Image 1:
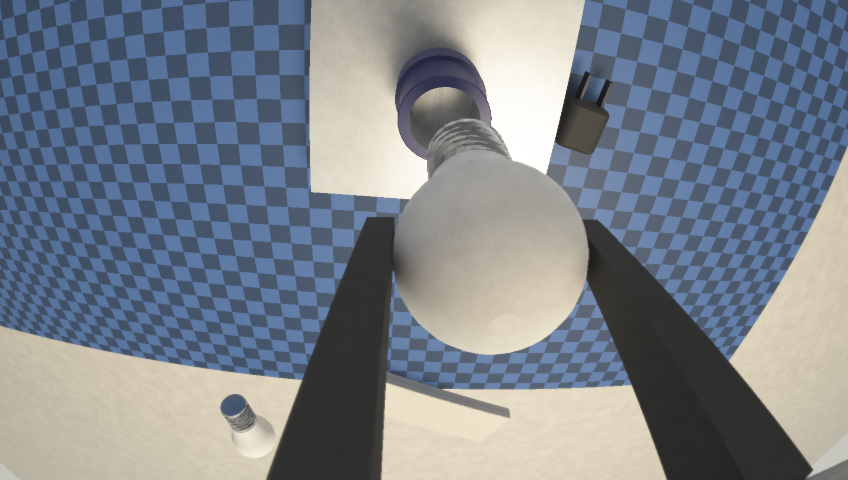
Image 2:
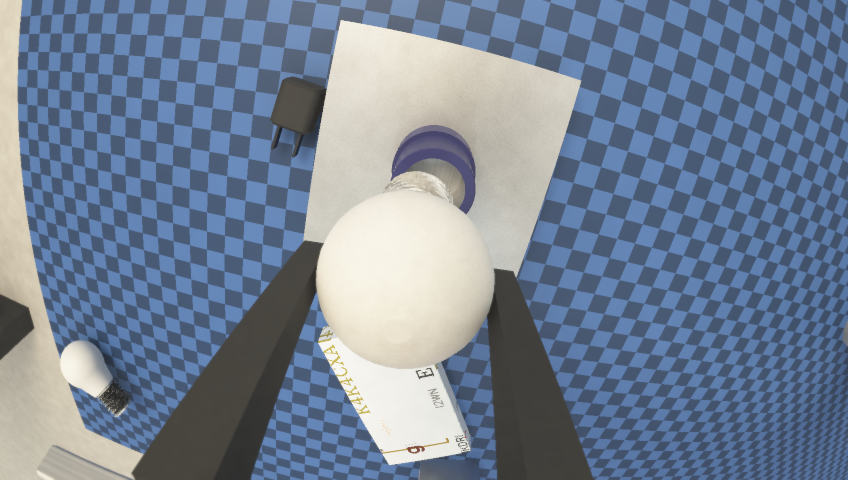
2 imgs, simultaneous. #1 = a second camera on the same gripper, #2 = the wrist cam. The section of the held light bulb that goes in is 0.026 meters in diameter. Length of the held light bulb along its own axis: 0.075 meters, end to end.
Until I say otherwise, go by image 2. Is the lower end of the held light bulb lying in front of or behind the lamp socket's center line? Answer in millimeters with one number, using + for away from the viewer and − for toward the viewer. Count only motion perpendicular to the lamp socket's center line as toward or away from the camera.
-2.0
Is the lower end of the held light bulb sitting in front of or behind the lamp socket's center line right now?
in front
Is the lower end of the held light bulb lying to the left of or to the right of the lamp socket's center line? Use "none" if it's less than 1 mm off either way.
left
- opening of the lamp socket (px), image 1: (444, 121)
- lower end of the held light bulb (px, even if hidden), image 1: (466, 154)
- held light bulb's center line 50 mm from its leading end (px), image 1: (488, 246)
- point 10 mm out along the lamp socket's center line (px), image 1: (446, 131)
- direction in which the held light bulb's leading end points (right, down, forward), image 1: [-0.02, -0.58, 0.82]
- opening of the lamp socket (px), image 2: (432, 190)
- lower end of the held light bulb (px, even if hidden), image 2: (416, 205)
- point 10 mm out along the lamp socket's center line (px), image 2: (432, 198)
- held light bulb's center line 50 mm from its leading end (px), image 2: (406, 273)
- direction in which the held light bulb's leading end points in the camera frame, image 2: [0.04, -0.41, 0.91]
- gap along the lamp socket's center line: 25.4 mm
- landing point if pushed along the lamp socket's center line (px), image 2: (419, 184)
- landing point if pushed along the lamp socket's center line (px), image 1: (459, 126)
